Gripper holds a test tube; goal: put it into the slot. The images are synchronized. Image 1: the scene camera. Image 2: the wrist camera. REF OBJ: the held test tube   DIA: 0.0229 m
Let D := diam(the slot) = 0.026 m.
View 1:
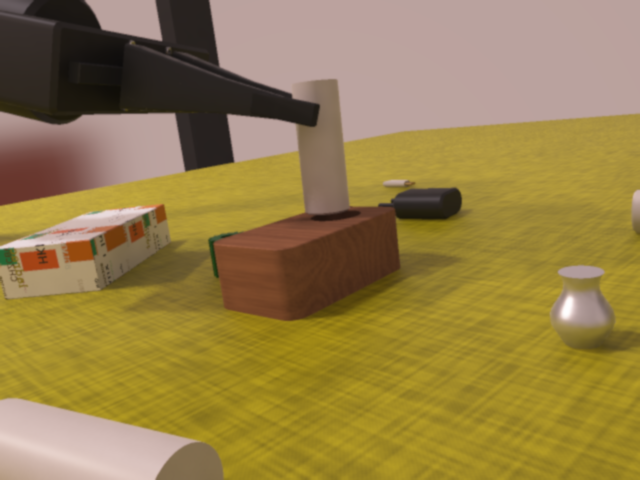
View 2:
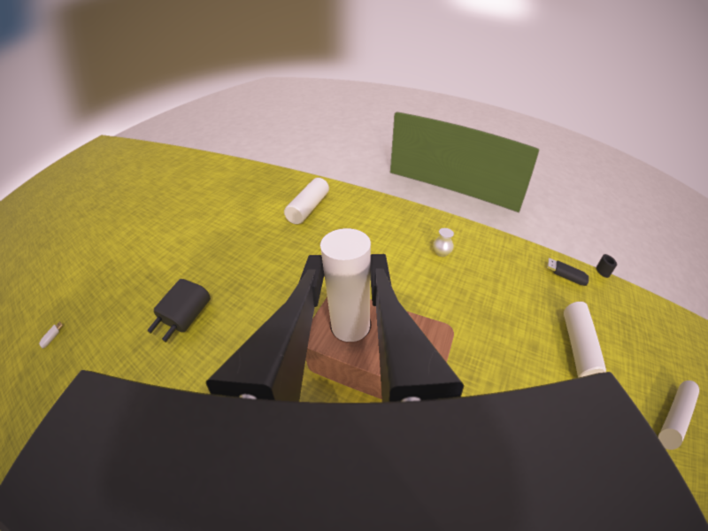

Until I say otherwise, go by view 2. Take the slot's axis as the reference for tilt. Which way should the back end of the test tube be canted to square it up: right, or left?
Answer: It should be canted right.

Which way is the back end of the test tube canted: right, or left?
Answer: It's canted left.

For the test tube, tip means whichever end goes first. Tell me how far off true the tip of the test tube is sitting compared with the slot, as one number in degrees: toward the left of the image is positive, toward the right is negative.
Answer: -2°

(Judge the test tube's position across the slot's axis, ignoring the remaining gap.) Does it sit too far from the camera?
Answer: No.

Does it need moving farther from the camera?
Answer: Yes.
